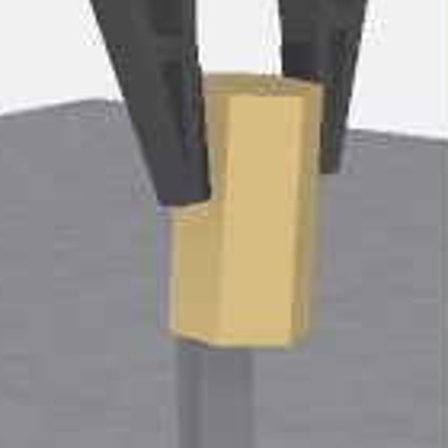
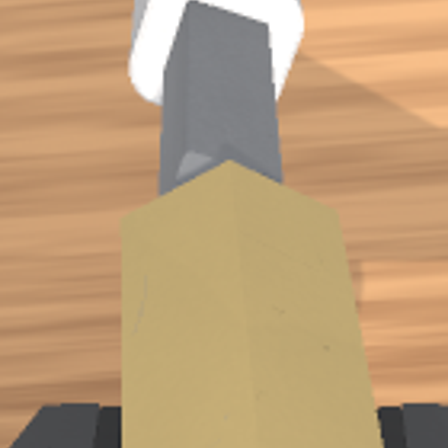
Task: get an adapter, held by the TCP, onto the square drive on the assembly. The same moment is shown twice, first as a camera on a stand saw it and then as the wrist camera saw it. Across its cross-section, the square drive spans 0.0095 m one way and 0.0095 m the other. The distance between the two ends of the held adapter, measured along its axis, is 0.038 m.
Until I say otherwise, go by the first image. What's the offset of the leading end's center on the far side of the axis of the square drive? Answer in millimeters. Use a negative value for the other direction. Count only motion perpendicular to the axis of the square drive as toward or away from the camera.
-3.0
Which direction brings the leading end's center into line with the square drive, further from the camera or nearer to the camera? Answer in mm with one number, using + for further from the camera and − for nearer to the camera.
3.0
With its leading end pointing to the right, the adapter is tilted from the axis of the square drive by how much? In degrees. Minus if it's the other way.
-4
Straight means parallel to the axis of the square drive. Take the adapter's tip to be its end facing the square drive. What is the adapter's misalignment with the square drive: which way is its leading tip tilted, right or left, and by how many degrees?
Left, 4 degrees
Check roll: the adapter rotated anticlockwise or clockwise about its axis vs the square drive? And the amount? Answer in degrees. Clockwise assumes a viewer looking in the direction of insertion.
anticlockwise, 19 degrees
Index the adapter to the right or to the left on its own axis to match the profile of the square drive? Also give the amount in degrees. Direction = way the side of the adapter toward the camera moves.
left, 19 degrees
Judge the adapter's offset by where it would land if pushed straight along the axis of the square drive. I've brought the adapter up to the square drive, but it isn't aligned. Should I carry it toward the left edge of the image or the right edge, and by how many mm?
The left edge, 4.0 mm
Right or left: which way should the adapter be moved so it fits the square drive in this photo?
left
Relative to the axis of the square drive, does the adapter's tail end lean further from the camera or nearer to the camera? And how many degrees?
nearer, 1 degree
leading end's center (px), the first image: [239, 331]
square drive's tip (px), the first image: [213, 337]
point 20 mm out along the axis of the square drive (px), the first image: [210, 210]
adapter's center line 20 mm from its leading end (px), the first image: [245, 204]
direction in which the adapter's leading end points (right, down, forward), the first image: [-0.05, 0.93, 0.37]
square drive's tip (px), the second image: [219, 209]
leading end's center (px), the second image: [229, 264]
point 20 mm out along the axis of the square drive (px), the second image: [222, 330]
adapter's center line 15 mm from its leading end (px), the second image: [239, 364]
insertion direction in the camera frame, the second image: [-0.03, -0.61, 0.79]
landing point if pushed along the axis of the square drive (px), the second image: [229, 255]
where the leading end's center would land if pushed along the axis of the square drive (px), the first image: [239, 341]
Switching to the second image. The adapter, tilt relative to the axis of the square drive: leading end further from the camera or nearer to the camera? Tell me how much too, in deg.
nearer, 4 degrees
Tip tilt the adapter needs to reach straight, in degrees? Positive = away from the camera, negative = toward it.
+4°
